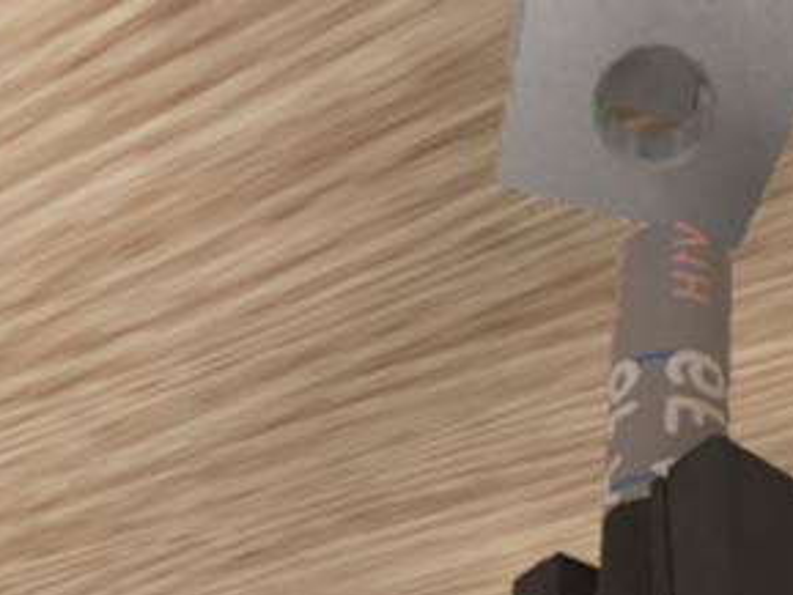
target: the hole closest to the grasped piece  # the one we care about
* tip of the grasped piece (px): [674, 264]
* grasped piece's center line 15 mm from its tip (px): [671, 366]
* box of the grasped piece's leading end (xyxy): [617, 218, 731, 305]
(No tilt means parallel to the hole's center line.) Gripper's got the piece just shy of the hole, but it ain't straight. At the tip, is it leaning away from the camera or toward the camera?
Toward
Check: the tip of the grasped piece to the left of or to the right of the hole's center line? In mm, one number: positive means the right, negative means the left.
1.5
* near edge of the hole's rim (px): [651, 51]
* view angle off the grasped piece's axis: 47°
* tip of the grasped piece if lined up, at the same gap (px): [661, 260]
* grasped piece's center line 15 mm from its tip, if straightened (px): [679, 353]
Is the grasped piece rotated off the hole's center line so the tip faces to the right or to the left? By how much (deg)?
right, 4°
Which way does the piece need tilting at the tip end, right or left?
Left
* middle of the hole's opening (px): [654, 111]
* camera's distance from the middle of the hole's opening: 14.3 cm
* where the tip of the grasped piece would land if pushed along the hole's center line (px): [666, 116]
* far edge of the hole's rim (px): [657, 164]
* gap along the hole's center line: 30.1 mm
